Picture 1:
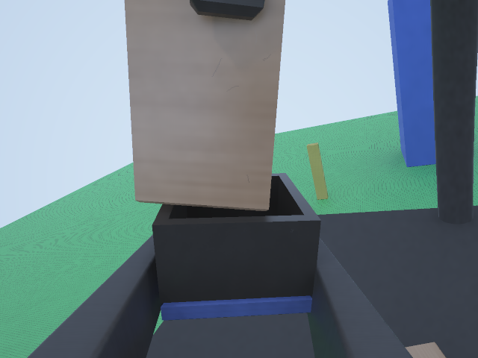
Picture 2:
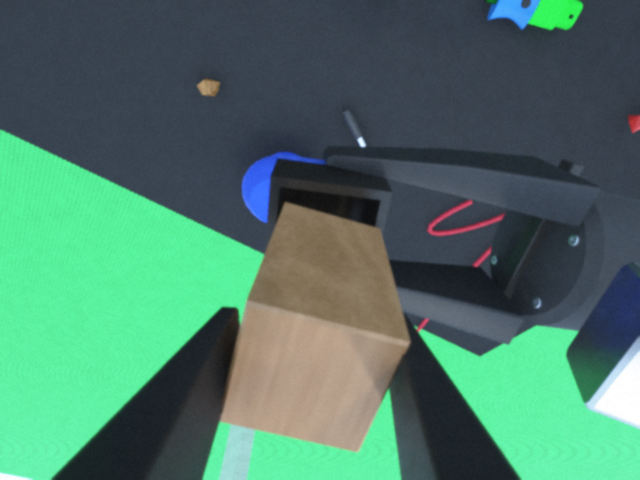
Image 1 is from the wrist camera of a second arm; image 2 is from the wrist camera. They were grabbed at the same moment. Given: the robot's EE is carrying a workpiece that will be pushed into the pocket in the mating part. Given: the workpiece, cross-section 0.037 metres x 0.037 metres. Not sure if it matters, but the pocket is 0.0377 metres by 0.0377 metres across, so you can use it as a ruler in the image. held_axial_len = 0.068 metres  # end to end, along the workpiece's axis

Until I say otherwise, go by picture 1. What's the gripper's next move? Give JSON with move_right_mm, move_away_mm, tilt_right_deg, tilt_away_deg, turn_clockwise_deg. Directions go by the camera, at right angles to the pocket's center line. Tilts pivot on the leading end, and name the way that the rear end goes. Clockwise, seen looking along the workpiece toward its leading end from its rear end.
{"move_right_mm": 7.4, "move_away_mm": -0.5, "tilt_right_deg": -3, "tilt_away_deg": -2, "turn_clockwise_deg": -8}

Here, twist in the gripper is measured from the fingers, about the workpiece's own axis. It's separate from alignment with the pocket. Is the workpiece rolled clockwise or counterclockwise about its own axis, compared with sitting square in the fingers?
Clockwise
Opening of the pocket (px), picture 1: [234, 193]
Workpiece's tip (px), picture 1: [212, 188]
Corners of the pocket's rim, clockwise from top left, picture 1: [184, 177], [278, 175], [304, 214], [168, 218]
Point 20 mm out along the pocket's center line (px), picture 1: [234, 134]
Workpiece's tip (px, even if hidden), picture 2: [319, 257]
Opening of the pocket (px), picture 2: [323, 238]
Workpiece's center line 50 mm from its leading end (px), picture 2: [312, 337]
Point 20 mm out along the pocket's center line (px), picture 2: [323, 264]
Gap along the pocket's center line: 1.7 mm
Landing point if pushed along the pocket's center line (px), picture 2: [319, 255]
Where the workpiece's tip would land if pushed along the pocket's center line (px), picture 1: [212, 193]
